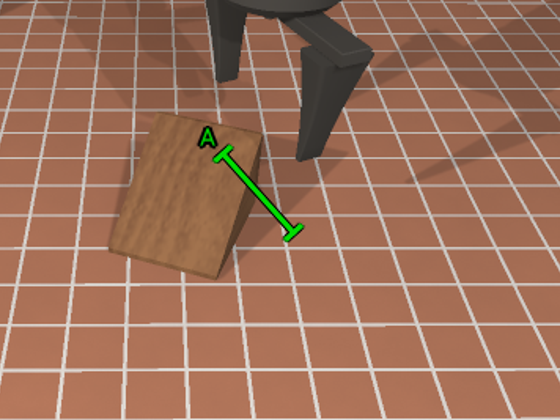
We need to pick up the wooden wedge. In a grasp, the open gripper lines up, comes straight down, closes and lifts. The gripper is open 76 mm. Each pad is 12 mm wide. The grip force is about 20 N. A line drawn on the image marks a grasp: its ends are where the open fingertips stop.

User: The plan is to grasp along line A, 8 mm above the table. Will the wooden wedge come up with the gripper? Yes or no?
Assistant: No
